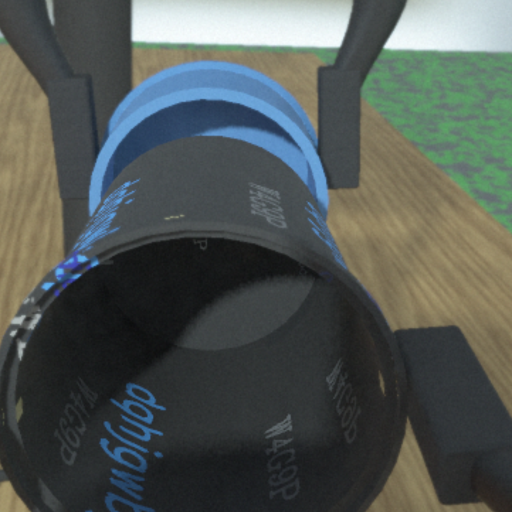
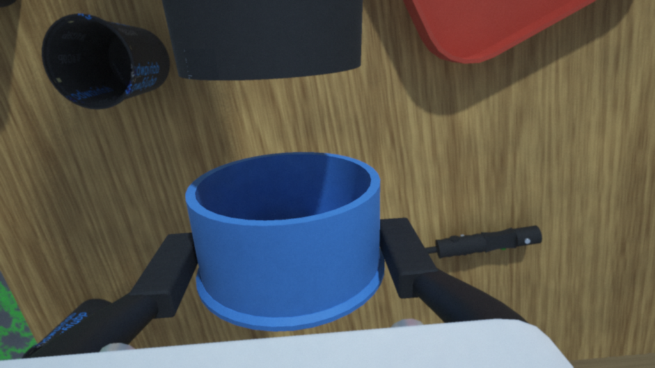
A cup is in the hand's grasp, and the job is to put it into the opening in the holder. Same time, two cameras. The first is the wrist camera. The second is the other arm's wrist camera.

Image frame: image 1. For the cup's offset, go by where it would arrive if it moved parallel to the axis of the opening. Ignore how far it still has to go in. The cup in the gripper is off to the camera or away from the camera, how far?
To the camera, 1 mm.
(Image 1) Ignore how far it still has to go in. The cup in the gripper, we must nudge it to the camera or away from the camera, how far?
Away from the camera, 1 mm.
